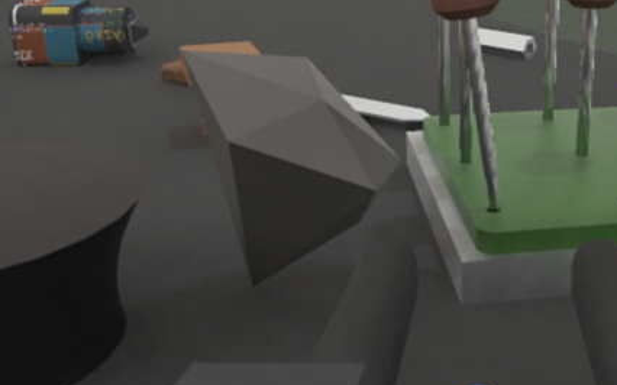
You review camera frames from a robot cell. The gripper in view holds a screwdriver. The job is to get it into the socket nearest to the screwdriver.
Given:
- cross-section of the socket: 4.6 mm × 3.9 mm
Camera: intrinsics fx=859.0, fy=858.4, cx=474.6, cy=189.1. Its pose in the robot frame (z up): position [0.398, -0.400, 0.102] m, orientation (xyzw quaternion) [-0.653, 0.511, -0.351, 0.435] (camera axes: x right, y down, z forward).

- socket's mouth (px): (493, 210)
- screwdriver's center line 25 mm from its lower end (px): (484, 125)
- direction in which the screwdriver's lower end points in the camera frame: [0.14, 0.93, 0.34]
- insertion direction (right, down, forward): [-0.01, 0.93, 0.37]
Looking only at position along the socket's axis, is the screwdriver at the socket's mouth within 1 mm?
yes
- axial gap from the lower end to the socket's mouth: 0.4 mm
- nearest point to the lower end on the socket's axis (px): (493, 208)
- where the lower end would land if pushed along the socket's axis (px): (496, 208)
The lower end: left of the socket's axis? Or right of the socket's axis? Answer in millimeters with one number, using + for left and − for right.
-0.9
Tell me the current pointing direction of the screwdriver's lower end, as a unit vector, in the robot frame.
[0.00, -0.16, -0.99]
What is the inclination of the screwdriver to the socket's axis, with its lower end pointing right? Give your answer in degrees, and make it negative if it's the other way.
9
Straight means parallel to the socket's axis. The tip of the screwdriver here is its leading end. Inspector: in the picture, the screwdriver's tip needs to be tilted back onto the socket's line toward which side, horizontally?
Left
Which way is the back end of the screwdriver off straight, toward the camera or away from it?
Away from the camera, by 2°.
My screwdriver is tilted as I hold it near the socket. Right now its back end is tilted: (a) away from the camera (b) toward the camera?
a
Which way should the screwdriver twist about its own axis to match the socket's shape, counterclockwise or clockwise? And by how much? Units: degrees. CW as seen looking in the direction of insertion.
Unclear from this view: probably between 28 degrees clockwise and 19 degrees counterclockwise. I'd look again from closer, or from another side.
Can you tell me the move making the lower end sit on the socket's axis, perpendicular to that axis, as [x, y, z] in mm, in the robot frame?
[-1.3, 0.6, 0.0]
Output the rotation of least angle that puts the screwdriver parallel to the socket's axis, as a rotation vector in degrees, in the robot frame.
[9, 0, 0]
